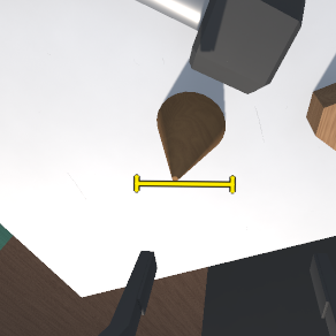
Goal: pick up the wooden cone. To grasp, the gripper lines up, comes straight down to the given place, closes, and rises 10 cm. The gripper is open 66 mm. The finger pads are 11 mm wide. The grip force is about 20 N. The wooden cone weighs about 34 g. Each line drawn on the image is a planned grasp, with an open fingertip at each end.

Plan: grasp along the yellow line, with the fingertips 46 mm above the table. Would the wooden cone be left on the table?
Yes
